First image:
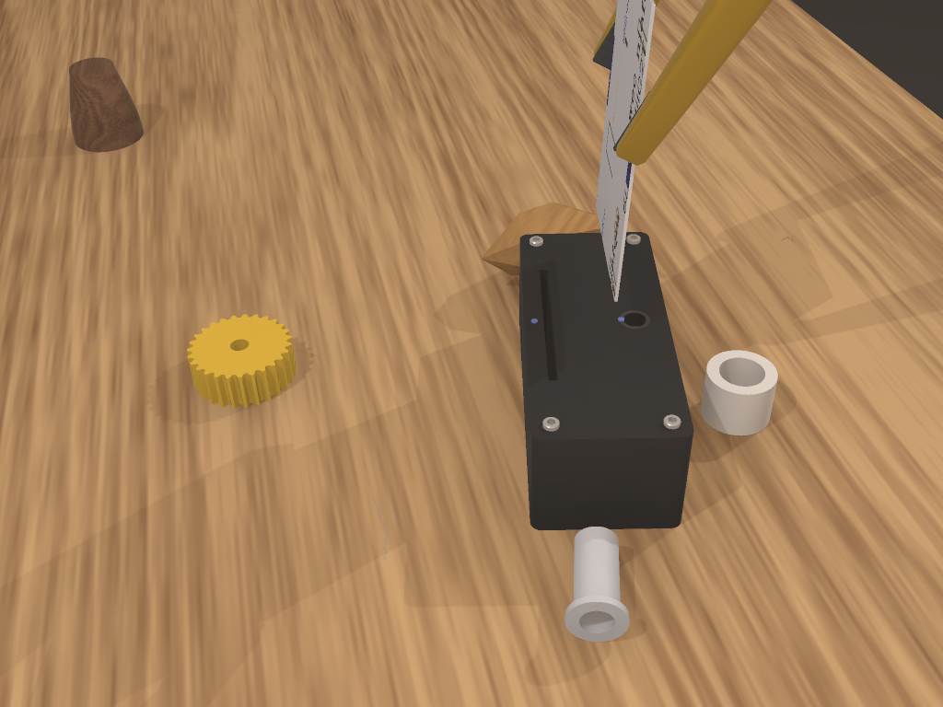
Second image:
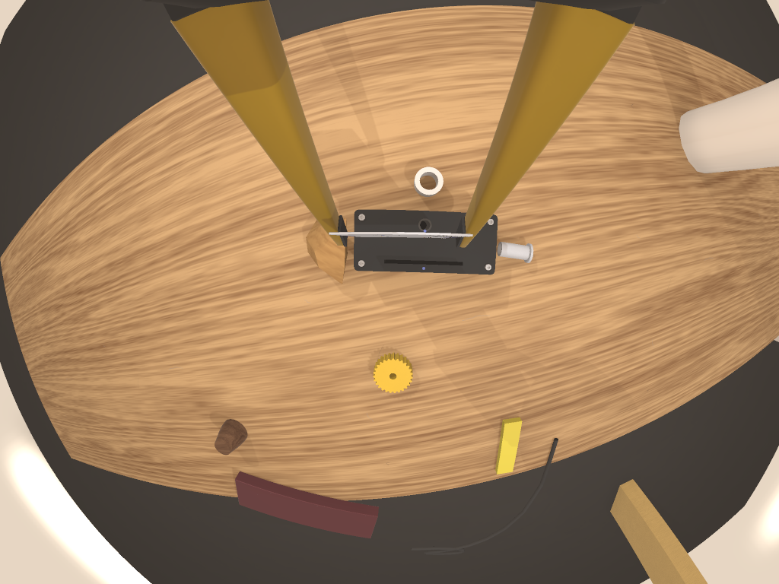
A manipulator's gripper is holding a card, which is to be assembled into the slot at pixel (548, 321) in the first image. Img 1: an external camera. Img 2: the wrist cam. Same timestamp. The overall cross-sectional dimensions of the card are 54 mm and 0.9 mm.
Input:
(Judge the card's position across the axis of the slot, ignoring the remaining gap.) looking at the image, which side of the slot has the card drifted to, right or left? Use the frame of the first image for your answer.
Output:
right

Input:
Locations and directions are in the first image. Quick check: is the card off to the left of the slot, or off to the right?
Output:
It's off to the right.

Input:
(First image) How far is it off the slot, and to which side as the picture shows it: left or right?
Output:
16.6 mm to the right

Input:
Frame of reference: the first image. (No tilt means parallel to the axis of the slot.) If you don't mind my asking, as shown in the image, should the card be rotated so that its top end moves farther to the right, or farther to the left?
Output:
Its top end should move 3° farther to the left.

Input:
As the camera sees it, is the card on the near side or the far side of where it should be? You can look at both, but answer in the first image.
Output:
the far side

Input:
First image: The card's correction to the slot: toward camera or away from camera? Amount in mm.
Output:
Toward camera, 17.1 mm.

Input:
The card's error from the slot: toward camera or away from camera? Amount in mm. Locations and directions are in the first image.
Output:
Away from camera, 17.1 mm.
